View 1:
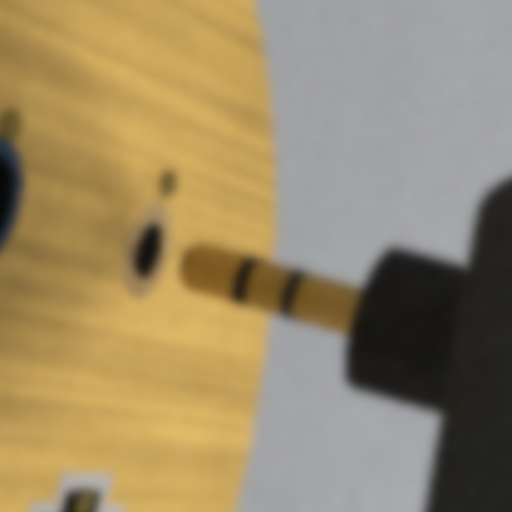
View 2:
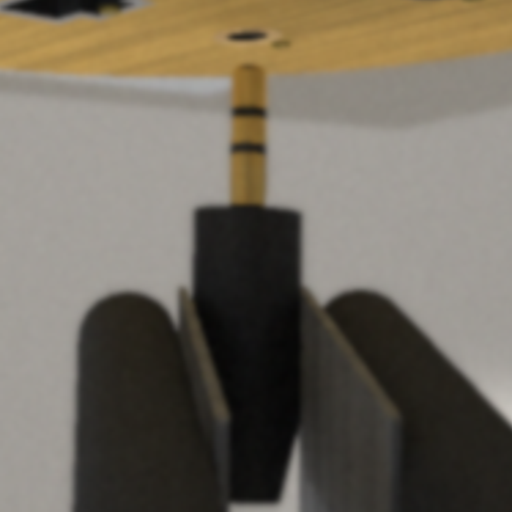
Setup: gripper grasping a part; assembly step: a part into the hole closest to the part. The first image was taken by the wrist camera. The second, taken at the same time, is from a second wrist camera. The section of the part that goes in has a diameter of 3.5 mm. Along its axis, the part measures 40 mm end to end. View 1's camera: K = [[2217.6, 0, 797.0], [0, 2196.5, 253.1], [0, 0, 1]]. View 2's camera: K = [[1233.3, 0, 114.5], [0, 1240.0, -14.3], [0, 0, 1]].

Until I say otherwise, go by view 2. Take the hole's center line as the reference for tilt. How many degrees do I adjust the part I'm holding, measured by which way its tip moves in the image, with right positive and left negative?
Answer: -3.6°
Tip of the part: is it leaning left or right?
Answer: Right.
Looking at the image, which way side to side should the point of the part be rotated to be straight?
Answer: Left
